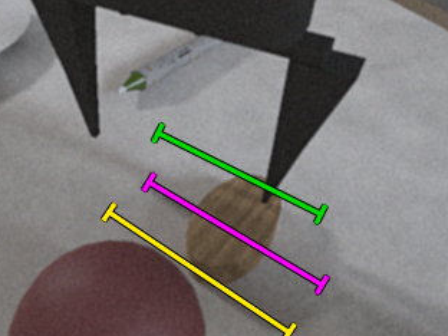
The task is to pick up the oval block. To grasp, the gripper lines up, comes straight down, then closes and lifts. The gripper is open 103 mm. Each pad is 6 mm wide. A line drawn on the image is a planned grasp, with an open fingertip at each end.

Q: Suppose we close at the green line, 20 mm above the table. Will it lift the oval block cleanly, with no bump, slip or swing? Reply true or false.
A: false
